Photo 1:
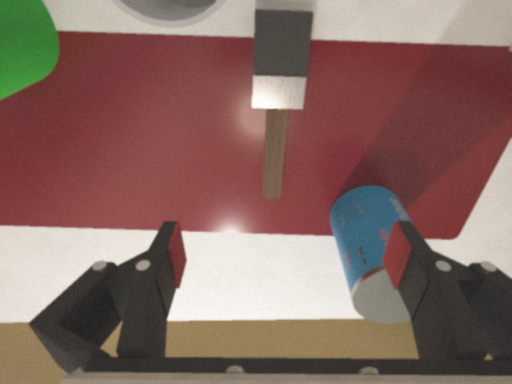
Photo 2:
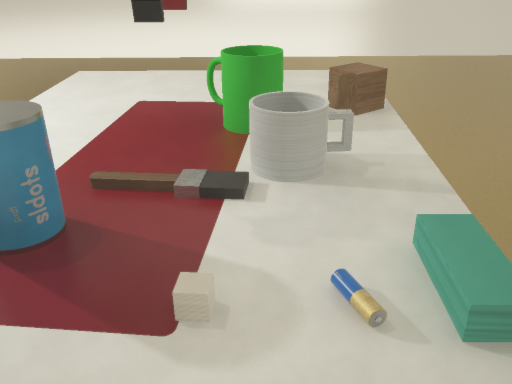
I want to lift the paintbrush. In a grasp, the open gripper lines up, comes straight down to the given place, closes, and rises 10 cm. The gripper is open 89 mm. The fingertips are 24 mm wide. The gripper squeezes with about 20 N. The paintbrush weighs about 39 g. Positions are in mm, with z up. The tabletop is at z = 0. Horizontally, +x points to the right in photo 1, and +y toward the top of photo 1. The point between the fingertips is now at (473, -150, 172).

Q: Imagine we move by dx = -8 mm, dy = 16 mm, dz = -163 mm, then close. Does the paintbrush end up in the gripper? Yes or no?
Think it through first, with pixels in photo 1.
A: Open fingertips: (211, 88) and (318, 88)
Their height above the table: 9 mm
Way in: clear.
The fingers overlap it by 4 mm from their tips.
Width at the pads: 42 mm
Once gripped, the pads press on it head-on.
Weight: about 39 g
Center of mass: (277, 102), 14 mm horizontally from the middle of where it's gripped
The pads can hold that.
Answer: Yes

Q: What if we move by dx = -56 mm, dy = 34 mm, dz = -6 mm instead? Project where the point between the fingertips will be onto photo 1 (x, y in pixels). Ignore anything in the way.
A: (146, 165)

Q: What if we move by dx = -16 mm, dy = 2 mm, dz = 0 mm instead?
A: (247, 237)

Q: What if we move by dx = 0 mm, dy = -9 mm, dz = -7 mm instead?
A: (283, 245)

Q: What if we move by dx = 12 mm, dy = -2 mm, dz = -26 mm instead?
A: (306, 208)
